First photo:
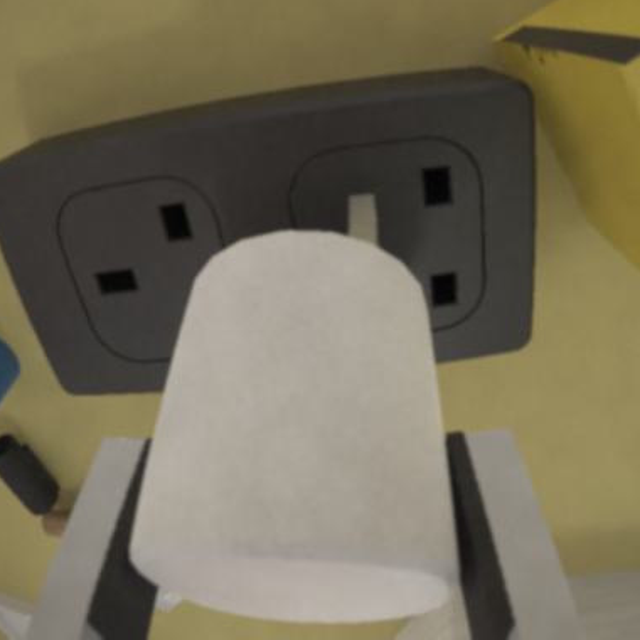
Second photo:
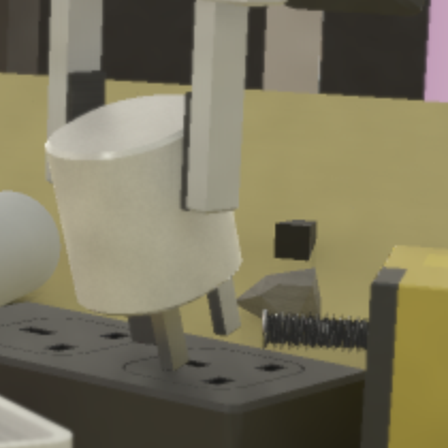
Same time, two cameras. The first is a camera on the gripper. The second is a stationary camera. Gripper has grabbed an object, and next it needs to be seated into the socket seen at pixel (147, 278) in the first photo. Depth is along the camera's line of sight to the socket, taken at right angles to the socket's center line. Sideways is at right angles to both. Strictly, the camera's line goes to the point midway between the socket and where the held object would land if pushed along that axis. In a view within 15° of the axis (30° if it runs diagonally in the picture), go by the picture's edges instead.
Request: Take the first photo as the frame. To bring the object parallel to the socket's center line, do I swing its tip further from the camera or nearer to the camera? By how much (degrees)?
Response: further, 15 degrees

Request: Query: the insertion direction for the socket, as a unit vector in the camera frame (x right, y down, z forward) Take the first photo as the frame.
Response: [-0.06, -0.40, 0.91]

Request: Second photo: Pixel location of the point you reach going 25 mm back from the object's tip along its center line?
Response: (154, 253)

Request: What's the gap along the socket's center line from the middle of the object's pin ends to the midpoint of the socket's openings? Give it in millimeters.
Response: 3.4 mm

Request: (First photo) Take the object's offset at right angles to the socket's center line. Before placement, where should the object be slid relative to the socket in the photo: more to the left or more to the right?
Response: It should be slid more to the left.

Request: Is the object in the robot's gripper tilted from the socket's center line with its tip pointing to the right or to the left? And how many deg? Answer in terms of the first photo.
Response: left, 6 degrees

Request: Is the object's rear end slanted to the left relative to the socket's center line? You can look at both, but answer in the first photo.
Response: no

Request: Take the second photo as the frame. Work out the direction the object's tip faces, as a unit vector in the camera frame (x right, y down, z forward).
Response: [0.13, 0.90, 0.41]

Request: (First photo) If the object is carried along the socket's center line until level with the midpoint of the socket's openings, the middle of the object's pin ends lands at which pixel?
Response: (318, 252)

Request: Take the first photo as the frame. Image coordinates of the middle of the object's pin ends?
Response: (318, 260)

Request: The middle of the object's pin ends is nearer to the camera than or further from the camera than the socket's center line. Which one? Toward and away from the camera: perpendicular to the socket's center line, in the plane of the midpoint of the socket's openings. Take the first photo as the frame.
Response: nearer

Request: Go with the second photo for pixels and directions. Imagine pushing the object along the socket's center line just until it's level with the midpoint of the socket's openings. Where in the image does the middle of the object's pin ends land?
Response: (172, 358)

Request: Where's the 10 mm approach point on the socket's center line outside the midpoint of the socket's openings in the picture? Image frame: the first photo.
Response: (131, 304)

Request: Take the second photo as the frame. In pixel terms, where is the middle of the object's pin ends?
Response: (172, 344)

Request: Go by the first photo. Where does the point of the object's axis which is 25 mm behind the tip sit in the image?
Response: (311, 372)

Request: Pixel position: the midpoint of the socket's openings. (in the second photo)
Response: (60, 335)

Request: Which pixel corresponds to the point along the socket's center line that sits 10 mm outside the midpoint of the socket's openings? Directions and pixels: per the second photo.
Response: (61, 297)

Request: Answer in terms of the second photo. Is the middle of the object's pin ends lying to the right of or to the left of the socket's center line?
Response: right

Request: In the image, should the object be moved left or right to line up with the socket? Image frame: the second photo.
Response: Left
